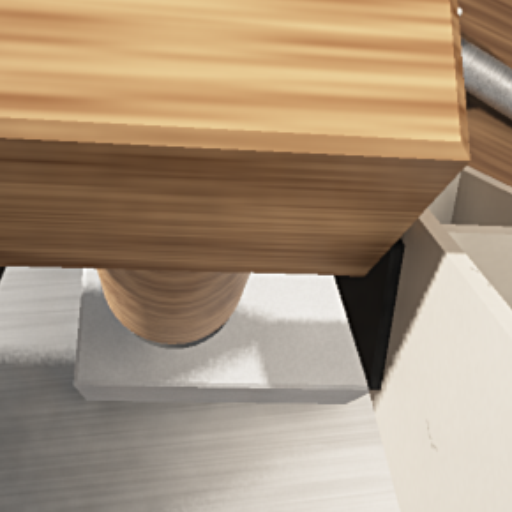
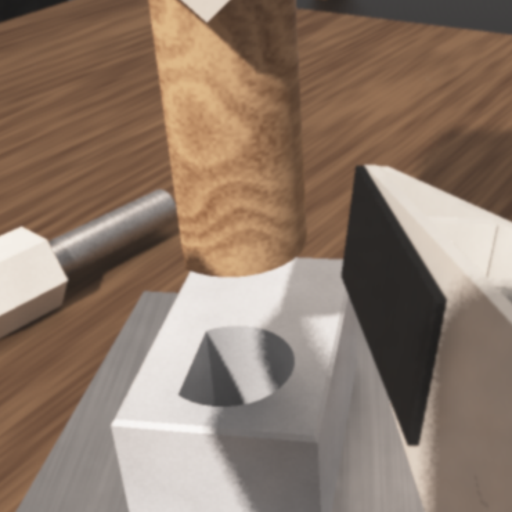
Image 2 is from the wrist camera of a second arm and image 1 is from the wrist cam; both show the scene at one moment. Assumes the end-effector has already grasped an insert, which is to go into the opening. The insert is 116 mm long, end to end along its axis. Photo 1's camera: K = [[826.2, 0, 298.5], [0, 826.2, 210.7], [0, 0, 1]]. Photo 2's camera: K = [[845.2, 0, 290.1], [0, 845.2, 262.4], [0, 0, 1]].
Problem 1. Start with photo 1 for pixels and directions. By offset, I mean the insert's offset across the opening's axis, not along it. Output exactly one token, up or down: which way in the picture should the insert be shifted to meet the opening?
up
